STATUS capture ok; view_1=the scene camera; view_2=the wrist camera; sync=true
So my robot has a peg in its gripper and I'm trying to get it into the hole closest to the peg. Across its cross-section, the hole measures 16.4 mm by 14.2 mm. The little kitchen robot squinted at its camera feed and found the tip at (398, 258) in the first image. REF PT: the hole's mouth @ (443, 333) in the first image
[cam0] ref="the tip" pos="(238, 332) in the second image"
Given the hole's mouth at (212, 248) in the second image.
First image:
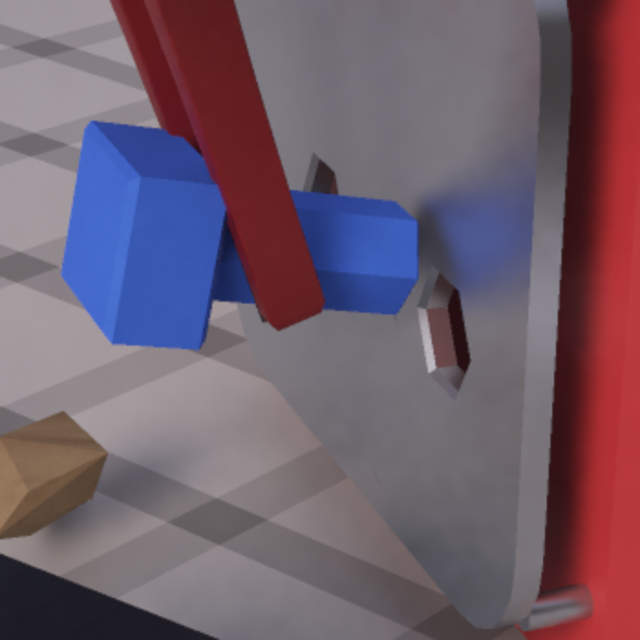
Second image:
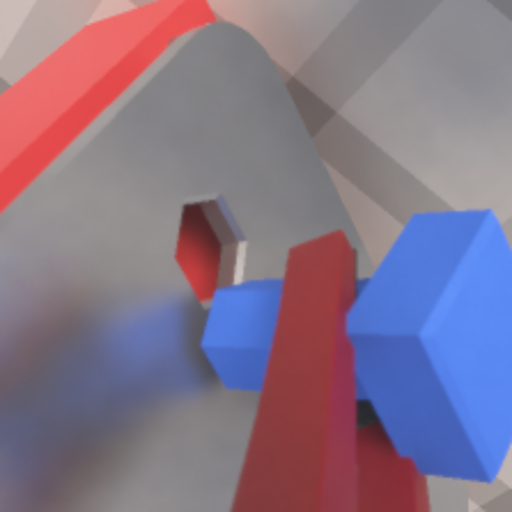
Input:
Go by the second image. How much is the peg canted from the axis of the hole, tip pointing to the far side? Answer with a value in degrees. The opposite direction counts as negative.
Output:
10

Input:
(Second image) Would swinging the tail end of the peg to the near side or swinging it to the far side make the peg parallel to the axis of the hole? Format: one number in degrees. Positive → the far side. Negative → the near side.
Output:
10

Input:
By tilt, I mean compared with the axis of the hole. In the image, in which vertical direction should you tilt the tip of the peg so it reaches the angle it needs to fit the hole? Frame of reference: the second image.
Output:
Down

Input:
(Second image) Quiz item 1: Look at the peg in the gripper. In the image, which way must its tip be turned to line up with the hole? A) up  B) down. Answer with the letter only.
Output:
B

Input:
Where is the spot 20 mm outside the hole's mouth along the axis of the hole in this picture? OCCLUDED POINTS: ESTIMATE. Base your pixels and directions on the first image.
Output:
(300, 352)

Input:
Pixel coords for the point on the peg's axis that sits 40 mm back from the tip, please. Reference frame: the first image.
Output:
(107, 231)

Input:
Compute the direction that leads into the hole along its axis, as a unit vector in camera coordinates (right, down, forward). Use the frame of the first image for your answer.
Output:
[0.87, -0.17, 0.46]

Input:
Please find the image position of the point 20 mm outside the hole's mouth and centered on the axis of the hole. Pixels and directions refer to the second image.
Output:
(331, 225)

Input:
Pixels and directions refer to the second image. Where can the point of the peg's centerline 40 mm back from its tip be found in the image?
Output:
(485, 340)

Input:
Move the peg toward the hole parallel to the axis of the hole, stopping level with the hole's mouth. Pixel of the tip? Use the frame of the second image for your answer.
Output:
(222, 334)

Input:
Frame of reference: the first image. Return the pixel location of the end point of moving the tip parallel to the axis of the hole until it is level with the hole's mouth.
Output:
(416, 256)
